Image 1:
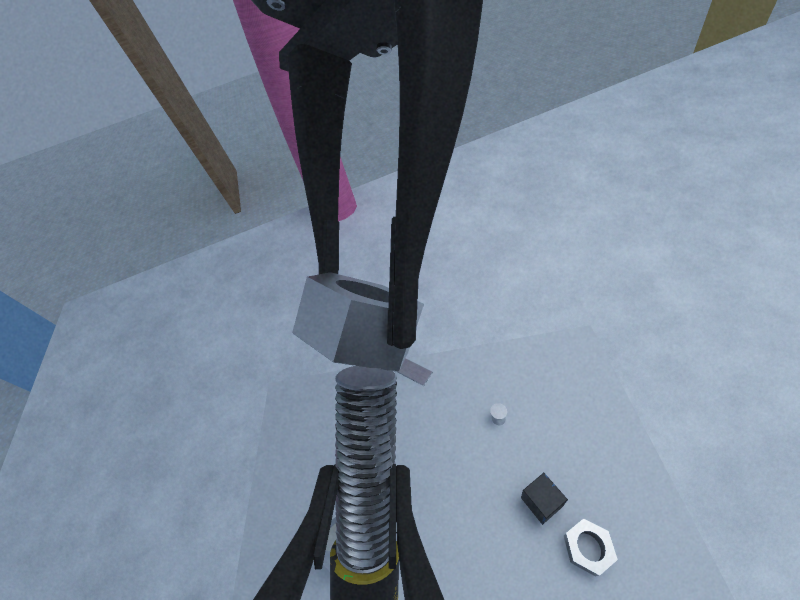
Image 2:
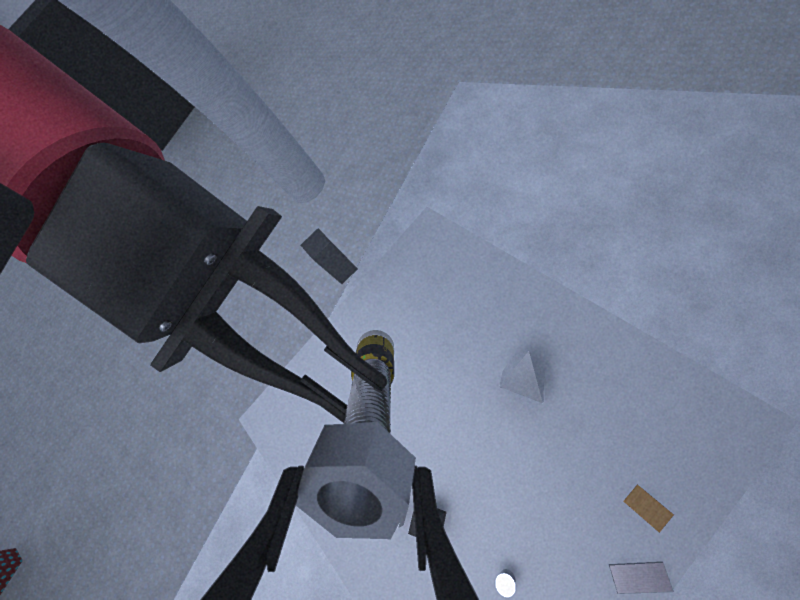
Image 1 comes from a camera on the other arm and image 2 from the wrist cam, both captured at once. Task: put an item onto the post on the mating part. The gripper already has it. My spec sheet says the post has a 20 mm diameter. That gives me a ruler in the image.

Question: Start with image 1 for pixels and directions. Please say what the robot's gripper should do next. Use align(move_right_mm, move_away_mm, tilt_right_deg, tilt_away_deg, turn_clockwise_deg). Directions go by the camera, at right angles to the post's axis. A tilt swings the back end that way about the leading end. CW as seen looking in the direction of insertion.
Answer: align(3.9, 2.0, -16, 3, 0)
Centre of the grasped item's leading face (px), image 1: (353, 344)
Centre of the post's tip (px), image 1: (366, 374)
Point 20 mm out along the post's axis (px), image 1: (366, 312)
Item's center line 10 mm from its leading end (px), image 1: (362, 313)
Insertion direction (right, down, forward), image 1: [-0.02, 0.98, 0.17]
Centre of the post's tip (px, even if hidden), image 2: (364, 449)
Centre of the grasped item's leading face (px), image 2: (363, 458)
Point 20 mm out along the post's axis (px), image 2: (360, 489)
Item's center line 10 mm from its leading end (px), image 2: (355, 484)
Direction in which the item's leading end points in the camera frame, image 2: [0.16, -0.43, 0.89]
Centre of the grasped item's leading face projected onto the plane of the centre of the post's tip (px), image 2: (365, 439)
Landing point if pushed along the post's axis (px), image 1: (353, 377)

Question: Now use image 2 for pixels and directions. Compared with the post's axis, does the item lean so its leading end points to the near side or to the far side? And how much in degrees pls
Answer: 13 degrees to the near side

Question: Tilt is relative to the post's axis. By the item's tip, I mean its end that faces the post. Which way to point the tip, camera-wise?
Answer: Away from the camera.
